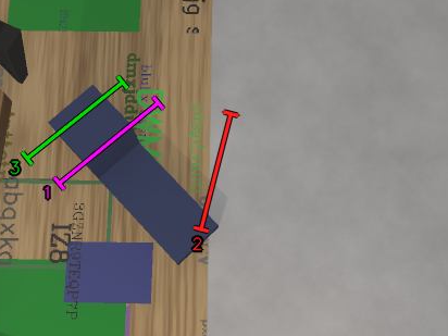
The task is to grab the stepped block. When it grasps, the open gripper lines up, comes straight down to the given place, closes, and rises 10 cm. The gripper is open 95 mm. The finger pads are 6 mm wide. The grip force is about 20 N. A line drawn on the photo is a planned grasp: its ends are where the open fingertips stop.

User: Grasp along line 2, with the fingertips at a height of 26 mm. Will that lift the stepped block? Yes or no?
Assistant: No
